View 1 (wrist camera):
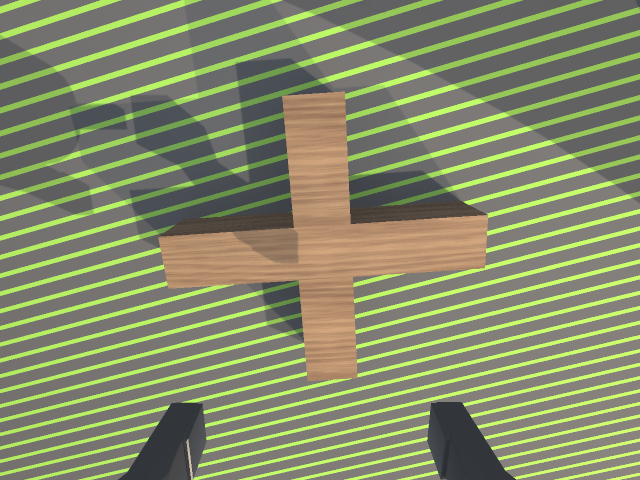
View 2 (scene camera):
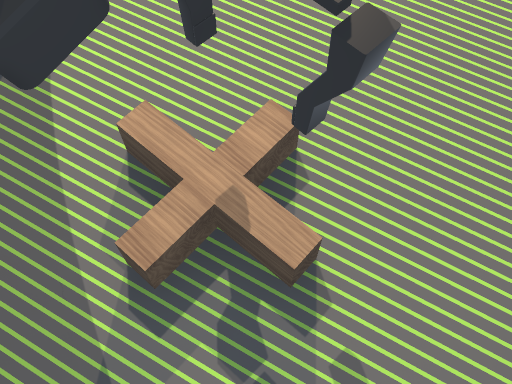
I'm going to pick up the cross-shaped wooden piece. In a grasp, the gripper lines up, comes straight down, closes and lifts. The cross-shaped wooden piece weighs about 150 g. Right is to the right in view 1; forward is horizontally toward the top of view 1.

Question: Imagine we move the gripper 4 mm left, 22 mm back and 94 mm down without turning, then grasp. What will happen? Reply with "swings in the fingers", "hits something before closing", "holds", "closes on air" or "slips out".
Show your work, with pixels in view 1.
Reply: Open fingertips: (248, 329) and (372, 329)
Their height above the table: 14 mm
Way in: clear.
The fingers overlap it by 21 mm from their tips.
Width at the pads: 26 mm
Once gripped, the pads press on it head-on.
Weight: about 150 g
Center of mass: (323, 242), 53 mm horizontally from the middle of where it's gripped
The pads can hold that.
Answer: holds
